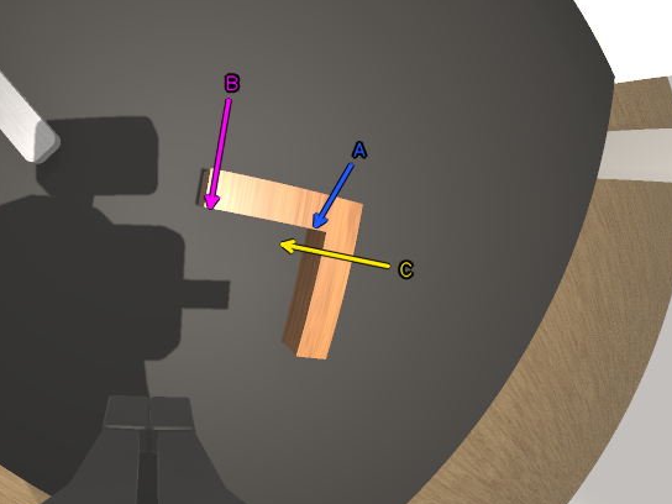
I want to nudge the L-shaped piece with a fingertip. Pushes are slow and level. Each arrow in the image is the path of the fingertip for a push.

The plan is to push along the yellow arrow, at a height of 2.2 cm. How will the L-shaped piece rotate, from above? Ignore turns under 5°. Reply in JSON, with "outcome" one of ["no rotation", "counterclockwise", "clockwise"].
{"outcome": "no rotation"}
